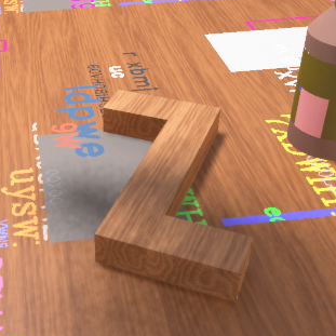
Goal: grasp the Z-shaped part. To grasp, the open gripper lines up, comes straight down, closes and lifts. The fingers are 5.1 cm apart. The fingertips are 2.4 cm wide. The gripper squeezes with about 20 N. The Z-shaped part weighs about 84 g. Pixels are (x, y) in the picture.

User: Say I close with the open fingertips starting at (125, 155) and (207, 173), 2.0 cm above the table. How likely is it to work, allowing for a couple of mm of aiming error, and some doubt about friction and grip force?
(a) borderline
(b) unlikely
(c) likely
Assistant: a
